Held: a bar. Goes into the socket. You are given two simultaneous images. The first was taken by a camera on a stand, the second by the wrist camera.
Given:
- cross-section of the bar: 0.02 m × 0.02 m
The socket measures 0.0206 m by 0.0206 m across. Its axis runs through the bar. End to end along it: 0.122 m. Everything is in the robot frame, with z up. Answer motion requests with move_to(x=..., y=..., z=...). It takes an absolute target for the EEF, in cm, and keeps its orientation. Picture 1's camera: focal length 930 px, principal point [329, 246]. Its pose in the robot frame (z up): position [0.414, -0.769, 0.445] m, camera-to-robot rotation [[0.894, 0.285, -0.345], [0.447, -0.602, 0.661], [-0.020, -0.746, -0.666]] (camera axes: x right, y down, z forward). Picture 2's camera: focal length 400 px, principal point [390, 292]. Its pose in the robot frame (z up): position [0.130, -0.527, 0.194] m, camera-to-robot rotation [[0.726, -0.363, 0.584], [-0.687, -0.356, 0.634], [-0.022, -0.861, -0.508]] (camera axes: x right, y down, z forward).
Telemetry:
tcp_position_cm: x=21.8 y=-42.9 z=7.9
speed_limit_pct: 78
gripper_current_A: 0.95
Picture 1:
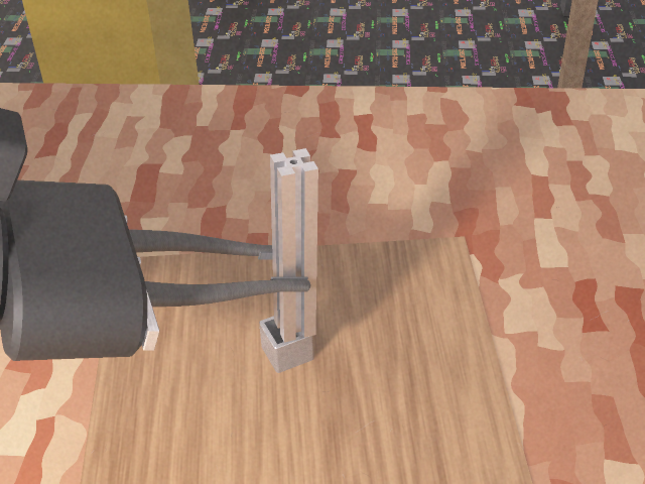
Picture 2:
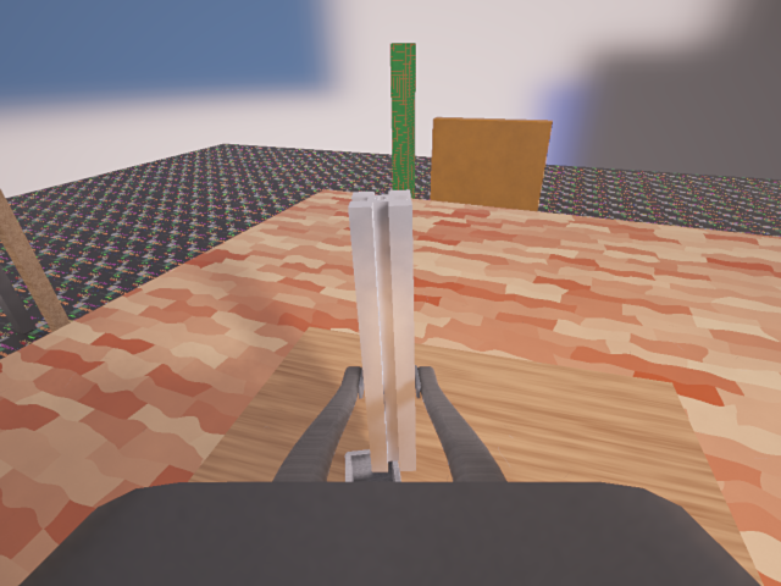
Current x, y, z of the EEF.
x=21.8 y=-42.9 z=7.9

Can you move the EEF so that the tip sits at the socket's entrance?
move_to(x=20.8, y=-42.4, z=6.9)
